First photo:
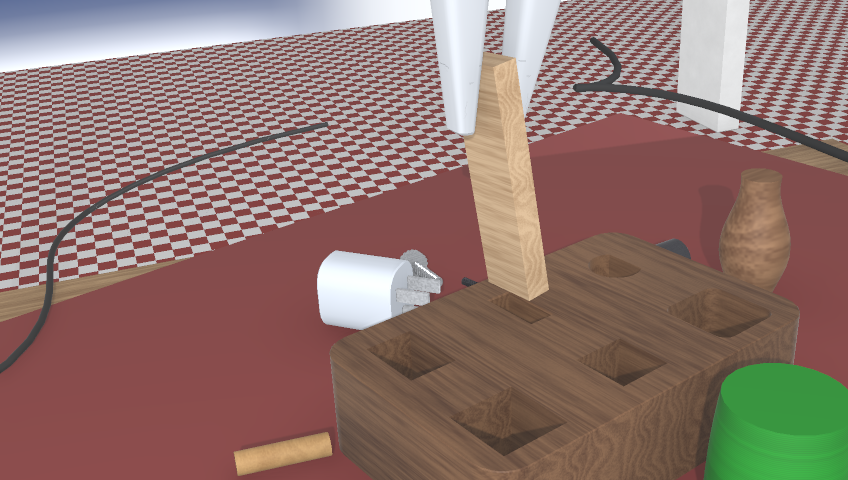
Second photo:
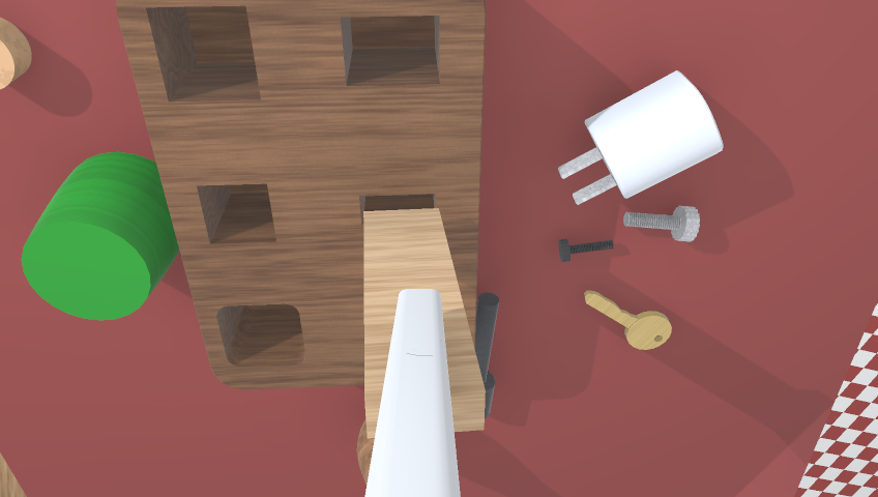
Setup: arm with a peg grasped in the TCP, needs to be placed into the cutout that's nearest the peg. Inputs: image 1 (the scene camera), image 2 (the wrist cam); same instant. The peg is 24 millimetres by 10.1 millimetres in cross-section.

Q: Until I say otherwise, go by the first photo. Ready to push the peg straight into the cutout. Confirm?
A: Not yet. Swing the peg's back end 7.3 degrees to the right and 2.5 degrees away from the viewer, pivoting on its tip. Move the peg 0.0006 m to the right and 0.0007 m toward the viewer. Then guide it straight in.
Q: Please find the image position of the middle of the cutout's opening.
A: (520, 307)
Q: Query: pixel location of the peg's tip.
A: (518, 285)
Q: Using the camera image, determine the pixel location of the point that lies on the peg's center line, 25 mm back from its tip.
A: (509, 228)
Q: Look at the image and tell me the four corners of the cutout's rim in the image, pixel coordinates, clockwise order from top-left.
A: (489, 300), (509, 291), (551, 313), (531, 323)
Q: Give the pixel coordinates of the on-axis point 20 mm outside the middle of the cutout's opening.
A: (519, 261)
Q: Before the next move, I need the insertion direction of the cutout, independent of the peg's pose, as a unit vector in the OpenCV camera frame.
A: [0.05, 0.91, 0.42]
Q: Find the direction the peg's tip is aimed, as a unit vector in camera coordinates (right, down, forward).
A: [0.18, 0.88, 0.45]
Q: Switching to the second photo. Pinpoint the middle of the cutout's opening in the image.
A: (398, 209)
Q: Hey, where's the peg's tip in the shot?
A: (401, 224)
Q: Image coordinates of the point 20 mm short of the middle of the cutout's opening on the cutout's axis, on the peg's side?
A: (398, 242)
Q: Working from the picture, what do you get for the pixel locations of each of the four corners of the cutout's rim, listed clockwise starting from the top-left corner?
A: (361, 197), (435, 195), (435, 222), (363, 224)
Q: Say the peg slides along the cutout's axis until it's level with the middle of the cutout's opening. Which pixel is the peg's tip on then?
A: (401, 209)
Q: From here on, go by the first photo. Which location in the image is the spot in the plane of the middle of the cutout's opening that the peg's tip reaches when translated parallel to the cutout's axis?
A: (518, 306)
